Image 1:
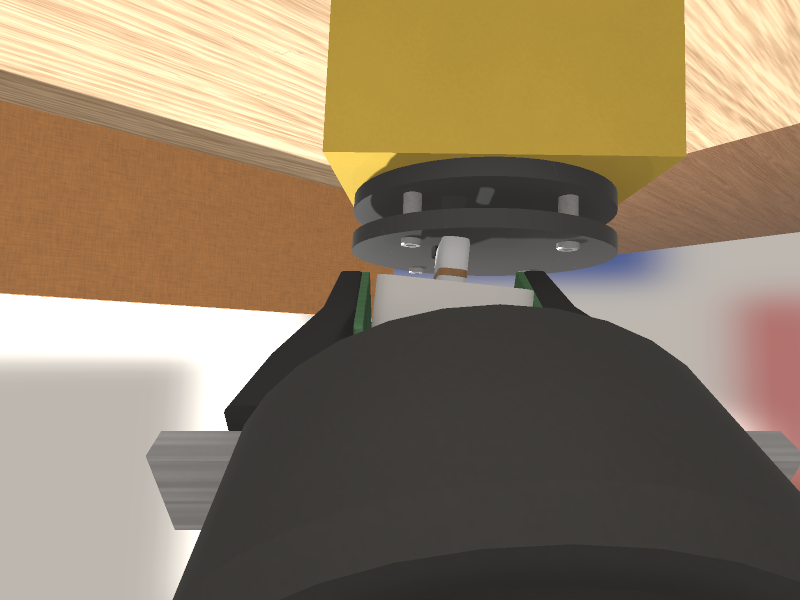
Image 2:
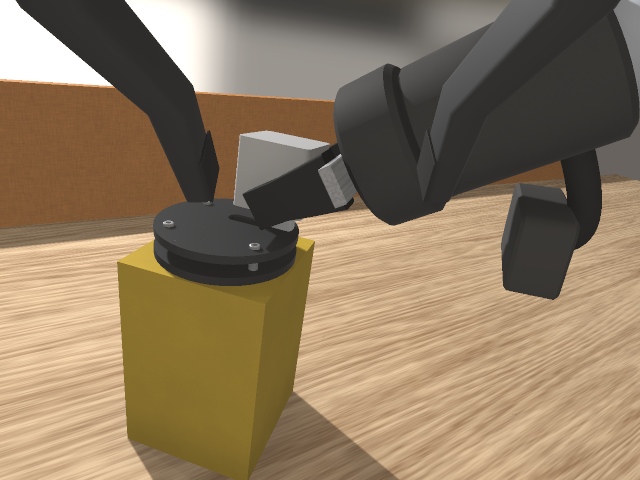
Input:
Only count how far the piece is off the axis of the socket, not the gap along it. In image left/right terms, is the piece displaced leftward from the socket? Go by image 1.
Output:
No

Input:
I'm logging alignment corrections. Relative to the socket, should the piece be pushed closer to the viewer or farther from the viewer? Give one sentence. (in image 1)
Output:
It should be pushed farther from the viewer.

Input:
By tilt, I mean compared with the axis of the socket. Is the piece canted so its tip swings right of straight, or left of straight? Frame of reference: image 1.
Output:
Right

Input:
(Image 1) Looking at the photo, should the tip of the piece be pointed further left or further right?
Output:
It should be pointed further left.
